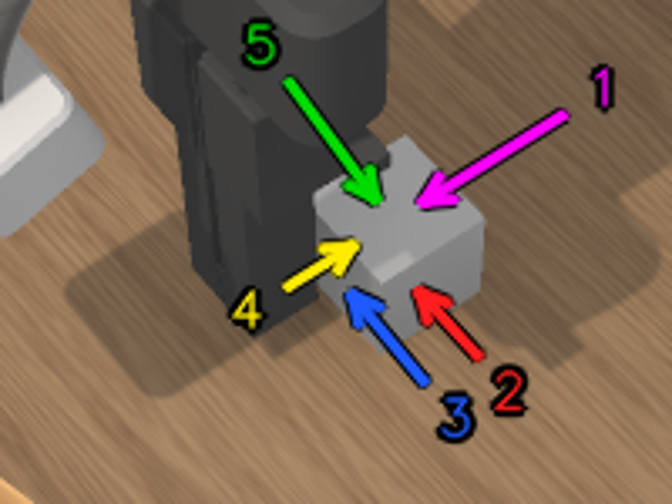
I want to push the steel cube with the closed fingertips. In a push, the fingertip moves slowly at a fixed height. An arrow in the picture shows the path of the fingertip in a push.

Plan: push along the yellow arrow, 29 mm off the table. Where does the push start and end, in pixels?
From (287, 286) to (353, 245)

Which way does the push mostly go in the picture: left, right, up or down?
right

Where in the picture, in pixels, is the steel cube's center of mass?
(393, 245)

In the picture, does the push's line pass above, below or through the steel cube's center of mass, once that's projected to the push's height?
Through it

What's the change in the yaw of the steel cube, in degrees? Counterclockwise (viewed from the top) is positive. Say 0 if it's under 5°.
0
